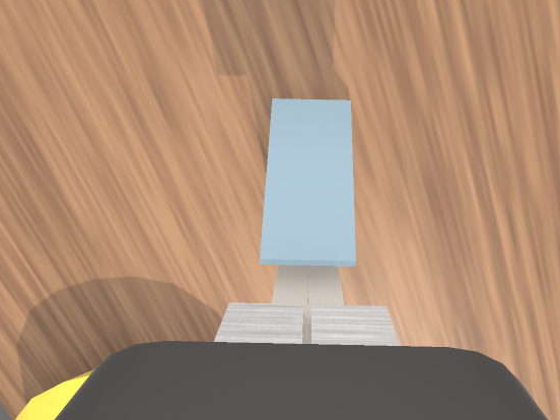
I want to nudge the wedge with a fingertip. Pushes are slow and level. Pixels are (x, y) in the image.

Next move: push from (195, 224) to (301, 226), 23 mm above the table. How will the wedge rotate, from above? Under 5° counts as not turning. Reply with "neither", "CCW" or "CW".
CCW

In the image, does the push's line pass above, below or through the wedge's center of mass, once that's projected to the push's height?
Below it

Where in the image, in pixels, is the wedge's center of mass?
(309, 188)
